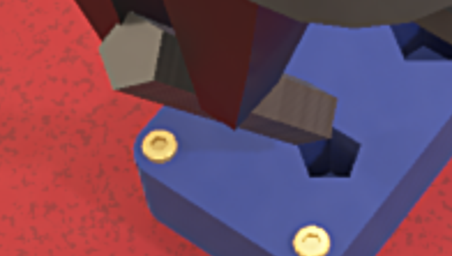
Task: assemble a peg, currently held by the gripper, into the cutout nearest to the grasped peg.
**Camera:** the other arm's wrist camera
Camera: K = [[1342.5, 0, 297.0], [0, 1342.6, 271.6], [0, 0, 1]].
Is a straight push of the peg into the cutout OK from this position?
No. Swing the peg's top 28° right and 20° away from the camera, pivoting on its tip. Move the peg 3.3 mm right and 1.9 mm towards the camera. Then slide it straight in.

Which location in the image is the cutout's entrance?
(329, 153)

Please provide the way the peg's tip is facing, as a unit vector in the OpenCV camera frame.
[0.50, 0.07, 0.87]

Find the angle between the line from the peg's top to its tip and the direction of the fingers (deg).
37

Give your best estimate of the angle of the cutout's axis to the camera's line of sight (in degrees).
30

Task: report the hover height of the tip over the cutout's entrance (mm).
10.9

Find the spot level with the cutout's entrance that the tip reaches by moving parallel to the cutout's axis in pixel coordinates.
(311, 145)
